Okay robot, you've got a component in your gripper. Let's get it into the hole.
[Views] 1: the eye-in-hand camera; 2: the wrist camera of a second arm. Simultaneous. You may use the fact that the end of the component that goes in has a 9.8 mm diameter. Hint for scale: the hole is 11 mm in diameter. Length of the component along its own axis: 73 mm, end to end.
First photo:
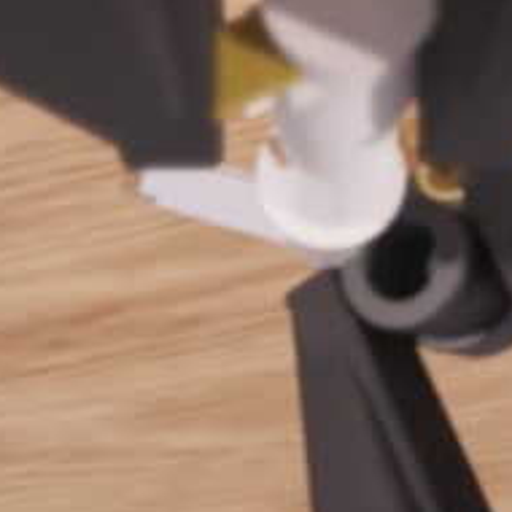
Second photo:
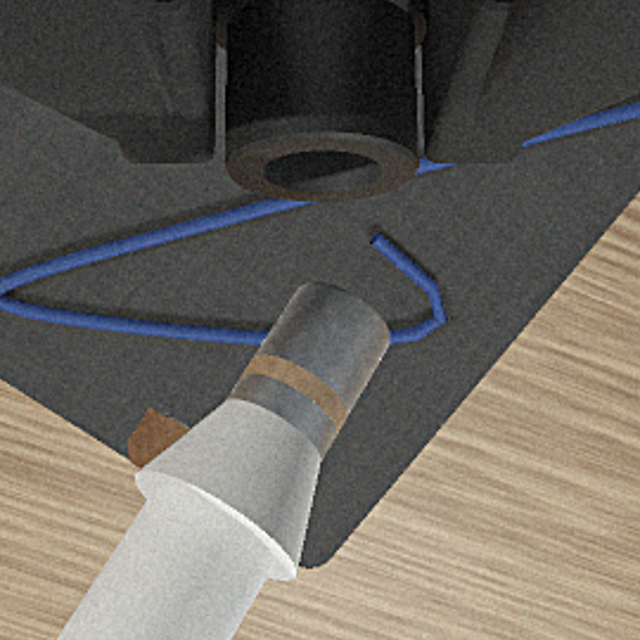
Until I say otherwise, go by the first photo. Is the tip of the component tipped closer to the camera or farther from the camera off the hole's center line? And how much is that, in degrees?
Farther, 29°

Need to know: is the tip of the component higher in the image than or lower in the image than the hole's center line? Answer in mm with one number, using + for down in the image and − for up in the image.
-0.9

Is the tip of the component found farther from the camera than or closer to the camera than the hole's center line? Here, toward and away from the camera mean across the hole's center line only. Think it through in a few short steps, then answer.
The first photo: tip at (324, 228), hole at (399, 260)
The second photo: tip at (344, 314), hole at (321, 172)
Let g be the gap along the axis, d the offset away from the first photo's camera, and s the offset downward in the first photo
s ≈ -0.9 mm
In the first photo it looks 9.8 mm out along the axis: 0.49 g + 0.87 d = 9.8
In the second photo it looks 13.0 mm out along the axis: 0.94 g + 0.26 d - 0.22 s = 13.0
Solving: g = 12.4 mm, d = 4.3 mm
Final answer: Farther

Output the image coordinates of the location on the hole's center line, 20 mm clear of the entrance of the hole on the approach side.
(318, 234)

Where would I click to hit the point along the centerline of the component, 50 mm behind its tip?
(339, 90)

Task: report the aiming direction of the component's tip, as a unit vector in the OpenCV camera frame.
[0.01, 0.22, 0.97]

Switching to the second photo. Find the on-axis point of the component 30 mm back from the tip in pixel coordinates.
(168, 601)

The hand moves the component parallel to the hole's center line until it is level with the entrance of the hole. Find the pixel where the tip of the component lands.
(342, 185)

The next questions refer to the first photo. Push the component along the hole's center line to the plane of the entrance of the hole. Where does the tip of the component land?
(374, 244)
